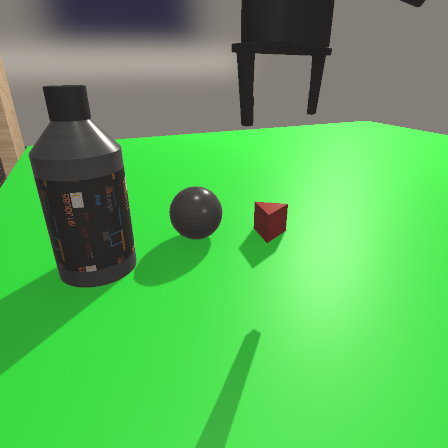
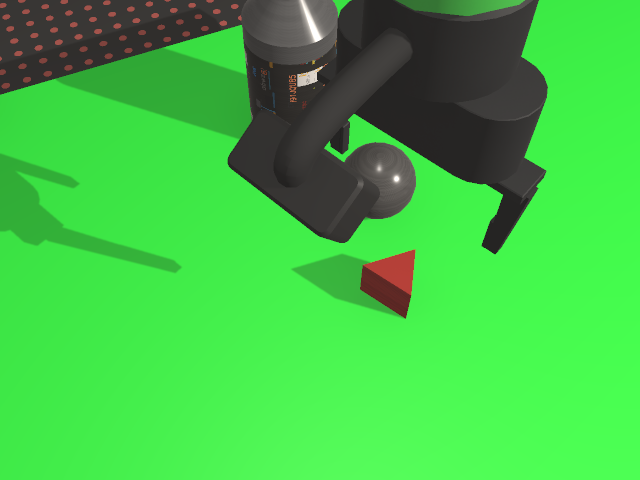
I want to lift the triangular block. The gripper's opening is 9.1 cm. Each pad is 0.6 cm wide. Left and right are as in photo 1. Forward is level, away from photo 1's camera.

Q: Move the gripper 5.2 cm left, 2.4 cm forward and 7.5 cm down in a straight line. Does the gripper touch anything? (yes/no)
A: yes
